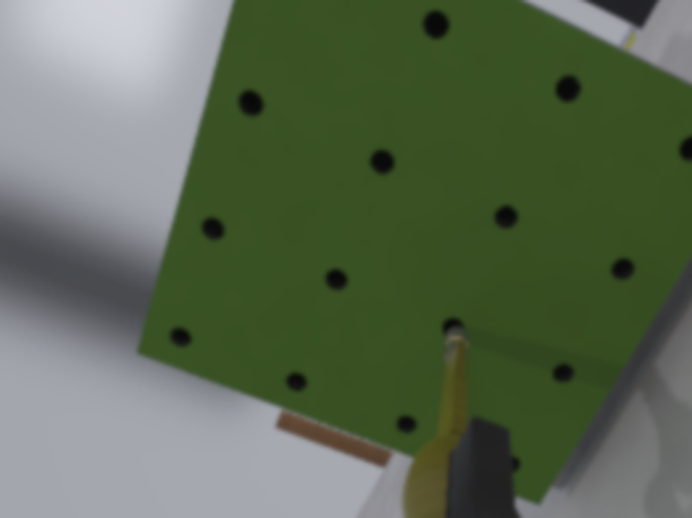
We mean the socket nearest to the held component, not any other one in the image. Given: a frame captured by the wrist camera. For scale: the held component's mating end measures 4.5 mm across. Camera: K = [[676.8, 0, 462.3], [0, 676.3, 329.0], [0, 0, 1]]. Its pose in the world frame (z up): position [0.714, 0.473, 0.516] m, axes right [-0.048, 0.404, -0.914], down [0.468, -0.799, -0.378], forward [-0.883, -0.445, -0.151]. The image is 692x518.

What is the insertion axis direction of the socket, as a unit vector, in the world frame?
[-1.00, -0.08, 0.00]
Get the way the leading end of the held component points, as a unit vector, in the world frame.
[-1.00, -0.08, 0.00]
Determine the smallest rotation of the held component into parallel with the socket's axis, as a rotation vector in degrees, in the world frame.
[0, 0, 0]
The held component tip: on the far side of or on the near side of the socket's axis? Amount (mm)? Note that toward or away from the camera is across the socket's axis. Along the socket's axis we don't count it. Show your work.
Leading end at (457, 336), socket at (452, 327)
Gap along the axis ≈ 2.0 mm
Pushed straight in, it lands at (457, 332)
Its miss has a component of 4.5 px to the far side
Scale that way ≈ 4.12 px/mm
Offset = 4.5 / 4.12 = 1.1 mm
Answer: 1.1 mm to the far side
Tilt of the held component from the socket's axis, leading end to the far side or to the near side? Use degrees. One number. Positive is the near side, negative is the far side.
0
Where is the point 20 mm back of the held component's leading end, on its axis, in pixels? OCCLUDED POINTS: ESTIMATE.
(454, 379)
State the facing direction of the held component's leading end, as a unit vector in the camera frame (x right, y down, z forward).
[0.02, -0.41, 0.91]
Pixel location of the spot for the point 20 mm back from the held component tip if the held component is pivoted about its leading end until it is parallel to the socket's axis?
(454, 379)
